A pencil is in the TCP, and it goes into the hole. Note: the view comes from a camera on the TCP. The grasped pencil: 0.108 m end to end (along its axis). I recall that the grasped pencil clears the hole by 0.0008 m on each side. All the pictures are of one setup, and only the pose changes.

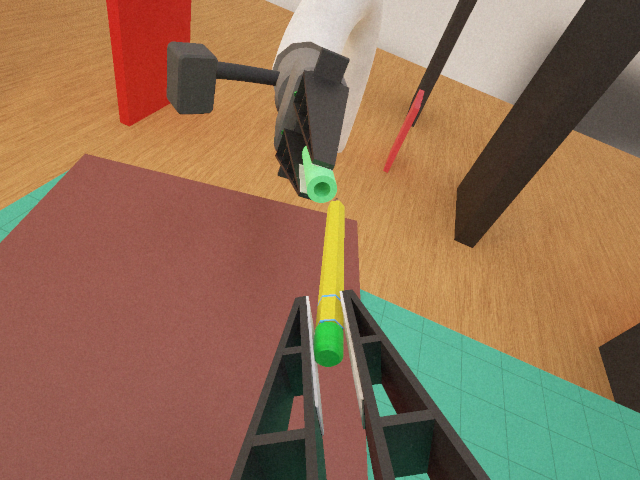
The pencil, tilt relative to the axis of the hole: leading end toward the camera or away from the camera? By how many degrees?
away, 7°

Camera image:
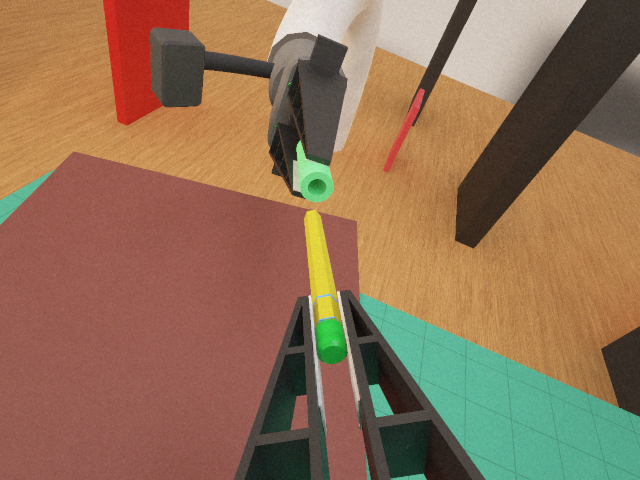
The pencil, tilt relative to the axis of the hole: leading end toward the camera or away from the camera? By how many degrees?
away, 9°

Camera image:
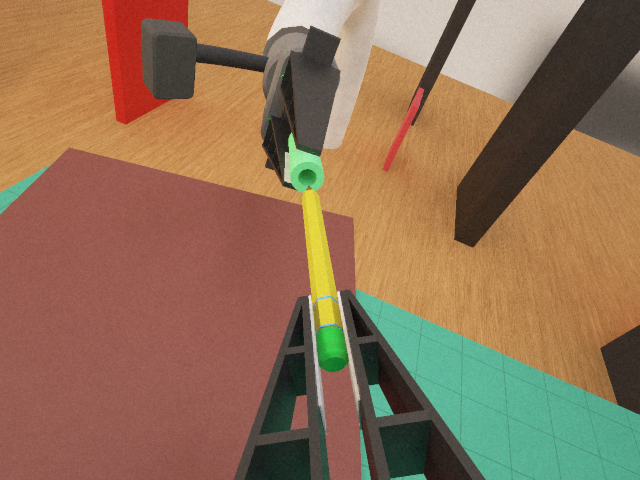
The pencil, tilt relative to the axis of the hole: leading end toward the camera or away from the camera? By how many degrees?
0°

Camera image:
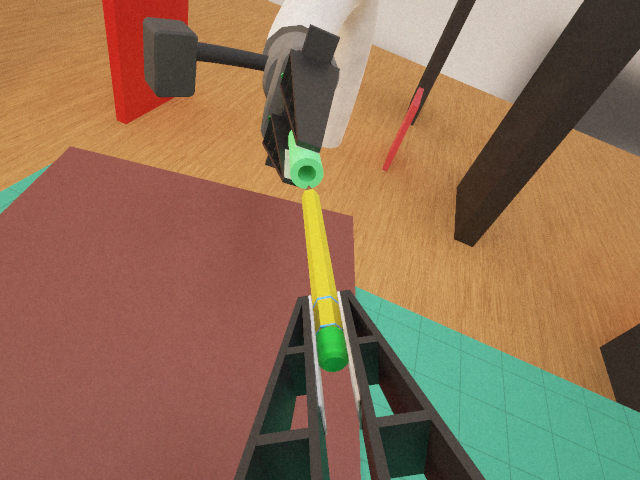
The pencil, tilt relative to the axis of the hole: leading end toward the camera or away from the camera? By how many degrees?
0°

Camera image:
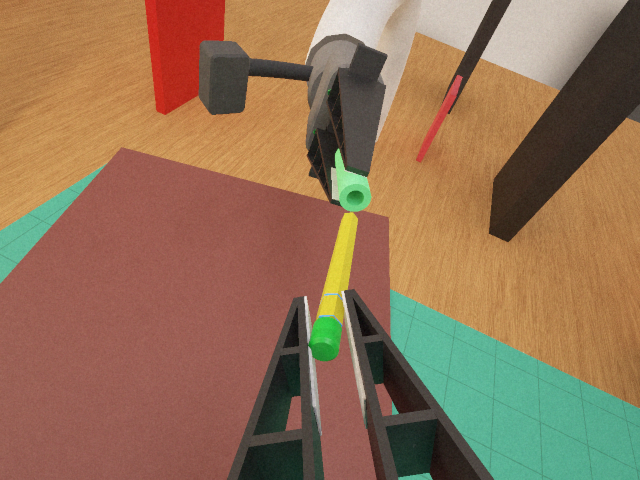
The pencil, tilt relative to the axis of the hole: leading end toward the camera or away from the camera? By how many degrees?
away, 14°

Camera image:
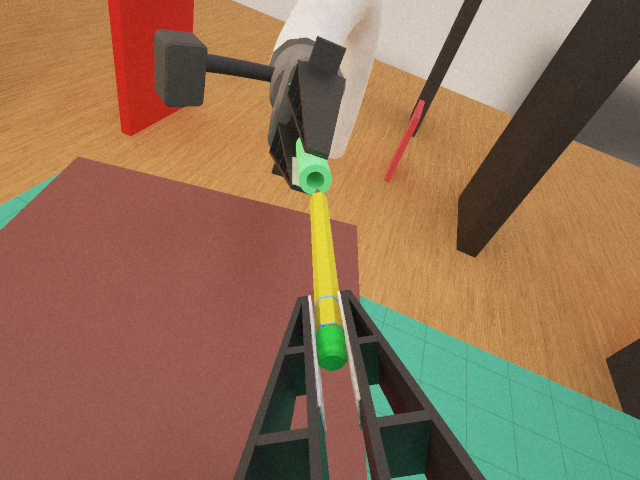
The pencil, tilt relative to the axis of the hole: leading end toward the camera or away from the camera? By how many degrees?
0°
